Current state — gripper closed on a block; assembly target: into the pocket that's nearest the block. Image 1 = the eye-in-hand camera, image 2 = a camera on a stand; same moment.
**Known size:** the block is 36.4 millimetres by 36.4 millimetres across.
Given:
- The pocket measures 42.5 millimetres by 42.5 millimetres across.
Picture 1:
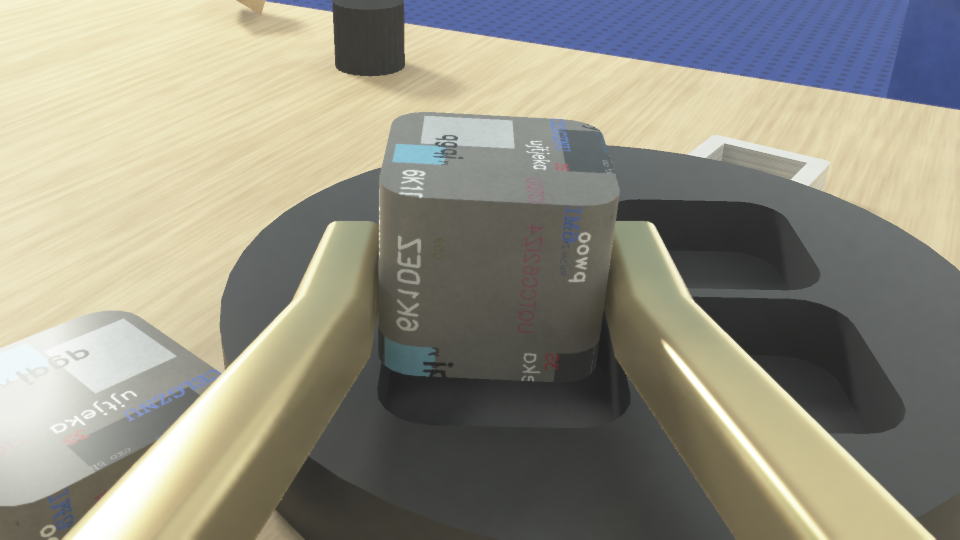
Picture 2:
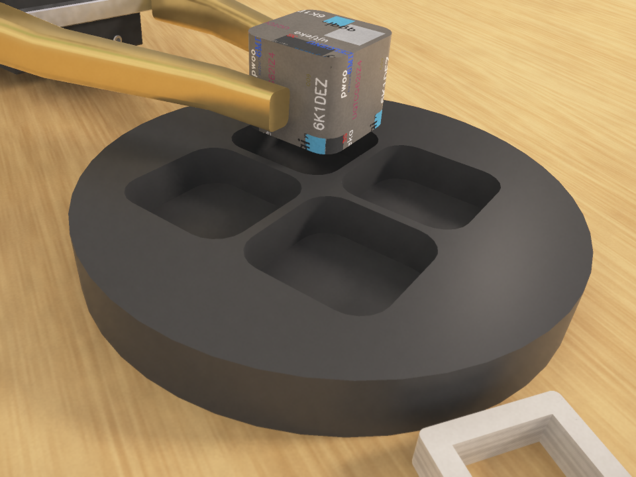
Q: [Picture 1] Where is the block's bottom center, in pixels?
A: [487, 319]
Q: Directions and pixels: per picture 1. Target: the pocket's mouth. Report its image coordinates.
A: [502, 352]
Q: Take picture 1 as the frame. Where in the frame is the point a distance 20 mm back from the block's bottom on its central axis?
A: [494, 217]
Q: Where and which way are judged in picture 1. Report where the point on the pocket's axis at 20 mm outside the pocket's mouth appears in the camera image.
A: [506, 253]
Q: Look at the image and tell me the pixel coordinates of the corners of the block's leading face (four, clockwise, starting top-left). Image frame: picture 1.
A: [392, 265], [580, 274], [600, 384], [374, 373]
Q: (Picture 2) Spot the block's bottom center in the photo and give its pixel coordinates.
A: [316, 122]
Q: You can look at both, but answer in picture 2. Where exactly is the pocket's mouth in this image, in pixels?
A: [306, 138]
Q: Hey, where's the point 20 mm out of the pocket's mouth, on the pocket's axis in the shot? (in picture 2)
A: [309, 83]
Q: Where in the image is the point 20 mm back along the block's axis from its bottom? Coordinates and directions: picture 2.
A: [319, 66]
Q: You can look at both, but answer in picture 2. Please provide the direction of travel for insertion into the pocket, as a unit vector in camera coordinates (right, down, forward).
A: [-0.07, 0.81, 0.58]
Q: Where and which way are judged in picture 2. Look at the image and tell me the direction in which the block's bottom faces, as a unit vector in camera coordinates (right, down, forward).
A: [-0.05, 0.80, 0.60]
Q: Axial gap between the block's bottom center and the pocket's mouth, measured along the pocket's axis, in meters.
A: 0.0057 m
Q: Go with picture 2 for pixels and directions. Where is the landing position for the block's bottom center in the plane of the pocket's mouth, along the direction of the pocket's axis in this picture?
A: [315, 137]
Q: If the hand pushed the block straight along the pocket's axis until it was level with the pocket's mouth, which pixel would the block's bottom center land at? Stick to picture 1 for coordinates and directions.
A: [486, 346]
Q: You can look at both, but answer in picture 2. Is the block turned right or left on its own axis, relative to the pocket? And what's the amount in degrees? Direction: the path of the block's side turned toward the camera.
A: 0.0°
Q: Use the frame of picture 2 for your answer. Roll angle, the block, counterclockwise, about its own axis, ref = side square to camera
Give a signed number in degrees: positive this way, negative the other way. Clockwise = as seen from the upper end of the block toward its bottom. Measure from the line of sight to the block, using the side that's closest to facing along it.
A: -34.4
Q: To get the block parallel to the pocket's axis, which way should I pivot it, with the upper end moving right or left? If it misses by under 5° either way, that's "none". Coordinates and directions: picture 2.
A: none
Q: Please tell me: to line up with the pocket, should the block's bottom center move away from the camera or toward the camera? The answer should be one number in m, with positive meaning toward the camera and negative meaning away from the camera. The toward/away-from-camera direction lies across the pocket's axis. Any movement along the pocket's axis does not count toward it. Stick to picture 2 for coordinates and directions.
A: 0.0014
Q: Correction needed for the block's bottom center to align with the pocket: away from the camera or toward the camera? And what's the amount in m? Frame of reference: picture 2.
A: 0.0014 m toward
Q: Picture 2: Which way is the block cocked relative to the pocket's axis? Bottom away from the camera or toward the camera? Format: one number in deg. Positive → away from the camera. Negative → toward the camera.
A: 1.5
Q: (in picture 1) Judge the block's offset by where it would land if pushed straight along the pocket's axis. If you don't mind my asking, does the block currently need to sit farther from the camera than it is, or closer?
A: closer
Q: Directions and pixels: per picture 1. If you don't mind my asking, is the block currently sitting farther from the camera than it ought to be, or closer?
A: farther
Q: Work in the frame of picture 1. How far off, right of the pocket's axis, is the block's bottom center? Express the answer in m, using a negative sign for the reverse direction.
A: -0.0030
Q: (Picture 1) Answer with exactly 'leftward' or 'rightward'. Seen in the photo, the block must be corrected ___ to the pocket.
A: rightward
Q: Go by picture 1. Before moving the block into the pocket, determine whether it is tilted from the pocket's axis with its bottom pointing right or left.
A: Left
